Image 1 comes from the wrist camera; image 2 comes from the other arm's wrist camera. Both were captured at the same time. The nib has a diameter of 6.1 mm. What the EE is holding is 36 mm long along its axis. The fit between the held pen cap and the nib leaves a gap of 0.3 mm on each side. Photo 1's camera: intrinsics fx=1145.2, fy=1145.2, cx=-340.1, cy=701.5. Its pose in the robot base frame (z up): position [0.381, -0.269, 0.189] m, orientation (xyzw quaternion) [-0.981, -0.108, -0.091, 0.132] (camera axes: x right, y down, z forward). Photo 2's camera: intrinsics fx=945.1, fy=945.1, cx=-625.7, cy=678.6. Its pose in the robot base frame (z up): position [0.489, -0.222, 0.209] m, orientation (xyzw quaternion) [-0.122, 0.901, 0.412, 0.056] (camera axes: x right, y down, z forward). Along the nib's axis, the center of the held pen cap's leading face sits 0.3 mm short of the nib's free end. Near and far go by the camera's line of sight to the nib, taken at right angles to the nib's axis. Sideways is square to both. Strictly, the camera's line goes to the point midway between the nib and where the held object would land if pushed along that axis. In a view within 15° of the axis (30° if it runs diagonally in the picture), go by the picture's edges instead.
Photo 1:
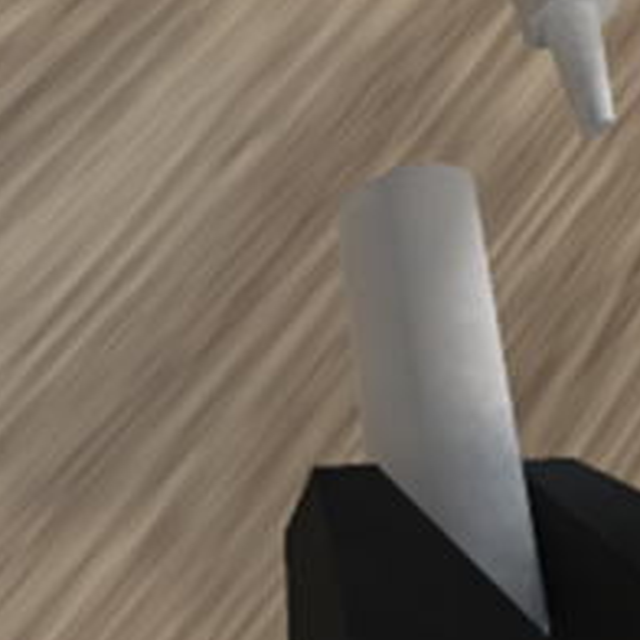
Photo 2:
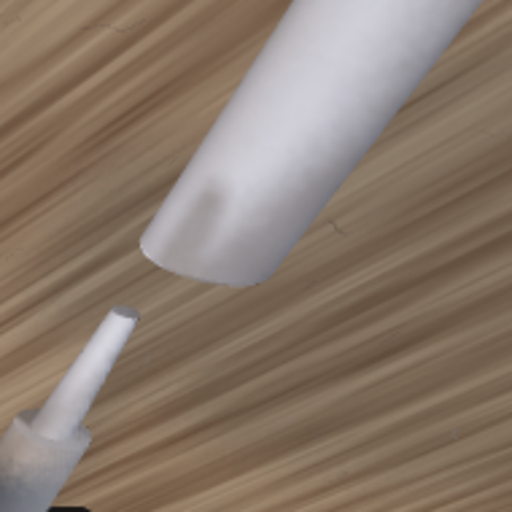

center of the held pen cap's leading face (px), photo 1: (401, 202)
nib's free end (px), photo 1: (597, 129)
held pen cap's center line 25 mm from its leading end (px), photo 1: (447, 512)
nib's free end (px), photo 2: (126, 312)
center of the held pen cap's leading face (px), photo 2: (201, 260)
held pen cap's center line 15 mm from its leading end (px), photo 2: (369, 21)
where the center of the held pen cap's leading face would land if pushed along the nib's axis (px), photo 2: (198, 264)
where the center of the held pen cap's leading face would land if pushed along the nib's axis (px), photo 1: (401, 198)
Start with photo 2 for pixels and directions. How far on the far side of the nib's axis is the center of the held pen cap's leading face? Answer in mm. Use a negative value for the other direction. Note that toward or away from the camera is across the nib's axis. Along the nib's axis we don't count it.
+11
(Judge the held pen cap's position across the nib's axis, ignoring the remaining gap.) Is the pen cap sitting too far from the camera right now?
Yes
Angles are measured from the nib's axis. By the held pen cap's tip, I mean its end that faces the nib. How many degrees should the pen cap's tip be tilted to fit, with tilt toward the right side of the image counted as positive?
2°
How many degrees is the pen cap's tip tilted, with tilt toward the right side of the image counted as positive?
-2°
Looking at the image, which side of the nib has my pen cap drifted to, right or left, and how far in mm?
Right, 2 mm
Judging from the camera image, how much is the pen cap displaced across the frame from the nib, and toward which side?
2 mm toward the right
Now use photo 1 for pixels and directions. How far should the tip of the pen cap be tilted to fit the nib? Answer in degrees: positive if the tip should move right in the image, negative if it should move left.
-2°
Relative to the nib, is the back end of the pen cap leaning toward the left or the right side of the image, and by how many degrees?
Toward the left side, 2 degrees
